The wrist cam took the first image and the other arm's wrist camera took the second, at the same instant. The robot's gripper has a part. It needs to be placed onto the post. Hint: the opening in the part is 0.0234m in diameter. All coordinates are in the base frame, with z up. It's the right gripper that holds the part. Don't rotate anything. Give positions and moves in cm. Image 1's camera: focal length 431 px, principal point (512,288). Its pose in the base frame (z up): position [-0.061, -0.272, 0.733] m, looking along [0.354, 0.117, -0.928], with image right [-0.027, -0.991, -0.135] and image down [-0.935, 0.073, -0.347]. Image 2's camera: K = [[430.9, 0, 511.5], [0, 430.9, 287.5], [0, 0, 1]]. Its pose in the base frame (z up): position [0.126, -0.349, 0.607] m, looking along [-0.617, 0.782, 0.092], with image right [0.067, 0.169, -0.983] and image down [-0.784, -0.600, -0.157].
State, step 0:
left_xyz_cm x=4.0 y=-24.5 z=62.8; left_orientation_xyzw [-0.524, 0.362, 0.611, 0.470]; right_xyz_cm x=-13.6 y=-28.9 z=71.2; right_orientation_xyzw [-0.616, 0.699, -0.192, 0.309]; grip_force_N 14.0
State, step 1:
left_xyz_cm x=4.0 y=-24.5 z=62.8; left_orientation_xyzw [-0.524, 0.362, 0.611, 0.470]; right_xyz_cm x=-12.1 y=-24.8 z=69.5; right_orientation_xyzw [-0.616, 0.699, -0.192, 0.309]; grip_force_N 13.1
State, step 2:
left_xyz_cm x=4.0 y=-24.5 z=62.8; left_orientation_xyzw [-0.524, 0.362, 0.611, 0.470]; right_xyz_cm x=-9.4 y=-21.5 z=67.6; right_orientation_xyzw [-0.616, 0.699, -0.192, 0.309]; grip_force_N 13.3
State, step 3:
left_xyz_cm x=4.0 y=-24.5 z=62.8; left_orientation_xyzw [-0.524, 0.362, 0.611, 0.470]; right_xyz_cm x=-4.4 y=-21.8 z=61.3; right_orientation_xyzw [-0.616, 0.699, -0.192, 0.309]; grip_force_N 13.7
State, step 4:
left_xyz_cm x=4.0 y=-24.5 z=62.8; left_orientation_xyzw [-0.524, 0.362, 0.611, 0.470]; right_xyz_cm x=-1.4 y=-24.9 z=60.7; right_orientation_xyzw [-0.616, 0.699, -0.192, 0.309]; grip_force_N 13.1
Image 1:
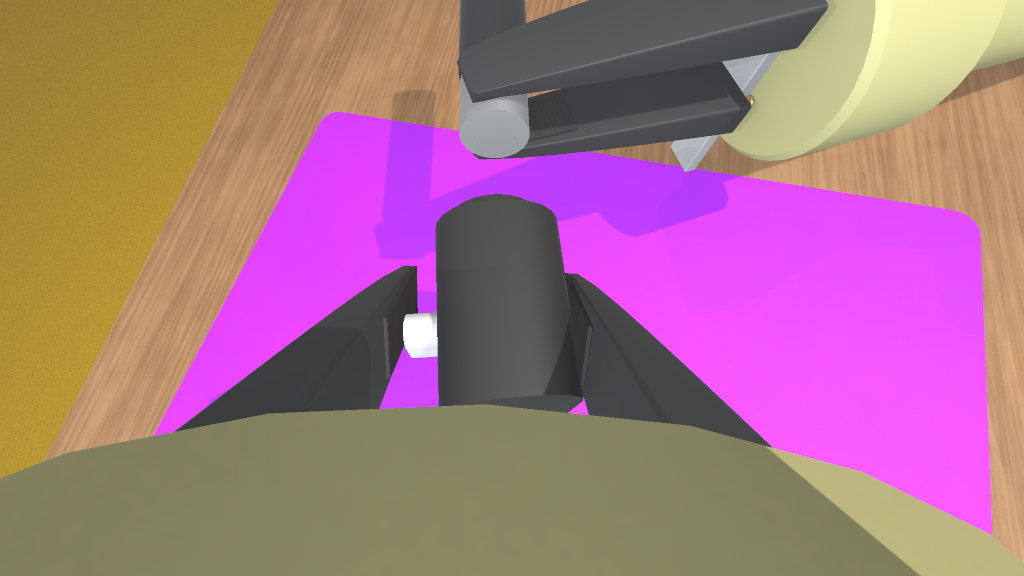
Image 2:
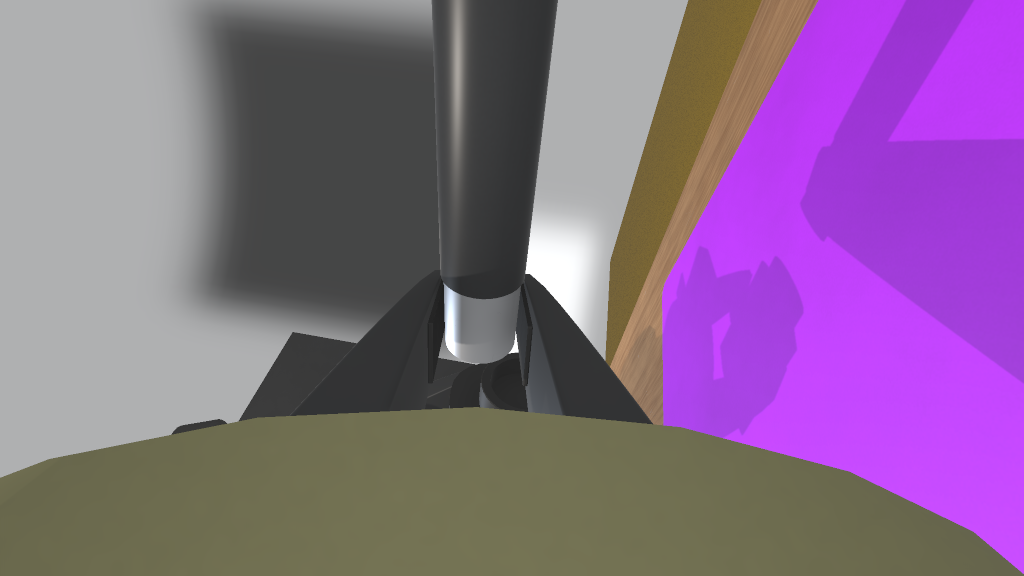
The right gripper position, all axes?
x=-1.4 y=-24.9 z=60.7
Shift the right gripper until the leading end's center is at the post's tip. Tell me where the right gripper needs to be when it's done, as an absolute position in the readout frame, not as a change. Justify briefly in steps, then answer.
Now at x=-1.4 y=-24.9 z=60.7
Move by x=2.1 y=-0.3 z=1.5
x: -1.4 + 2.1 = 0.7
y: -24.9 - 0.3 = -25.2
z: 60.7 + 1.5 = 62.2
Answer: x=0.7 y=-25.2 z=62.2
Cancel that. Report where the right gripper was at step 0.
x=-13.6 y=-28.9 z=71.2
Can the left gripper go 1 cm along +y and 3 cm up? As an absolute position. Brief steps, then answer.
Now at x=4.0 y=-24.5 z=62.8
Move by x=0.0 y=1.0 z=3.0
x: 4.0 + 0.0 = 4.0
y: -24.5 + 1.0 = -23.5
z: 62.8 + 3.0 = 65.8
Answer: x=4.0 y=-23.5 z=65.8
